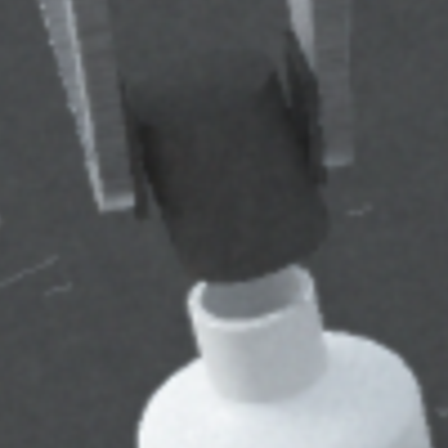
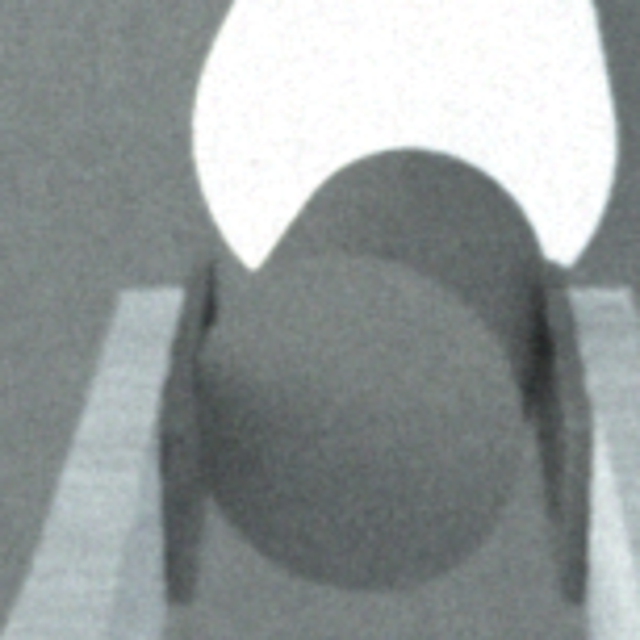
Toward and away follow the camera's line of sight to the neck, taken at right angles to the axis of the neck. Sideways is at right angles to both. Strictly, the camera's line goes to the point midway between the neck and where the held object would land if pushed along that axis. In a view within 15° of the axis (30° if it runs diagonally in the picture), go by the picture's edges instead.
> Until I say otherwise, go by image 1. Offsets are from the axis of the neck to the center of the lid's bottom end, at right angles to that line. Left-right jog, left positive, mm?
2.3 mm
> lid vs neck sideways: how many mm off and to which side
2.3 mm, right
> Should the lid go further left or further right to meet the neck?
left
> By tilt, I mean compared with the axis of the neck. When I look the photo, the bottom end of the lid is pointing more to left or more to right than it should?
right
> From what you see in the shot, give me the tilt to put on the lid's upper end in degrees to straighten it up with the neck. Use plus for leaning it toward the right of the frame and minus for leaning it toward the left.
6.5°
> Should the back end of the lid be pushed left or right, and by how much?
Right, 6.5°
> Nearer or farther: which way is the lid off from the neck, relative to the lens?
Farther
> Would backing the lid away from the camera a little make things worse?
Yes
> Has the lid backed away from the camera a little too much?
Yes
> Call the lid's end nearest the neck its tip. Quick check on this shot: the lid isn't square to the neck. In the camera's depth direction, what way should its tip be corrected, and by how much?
Away from the camera, 7.1°
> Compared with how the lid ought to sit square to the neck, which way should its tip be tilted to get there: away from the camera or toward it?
Away from the camera
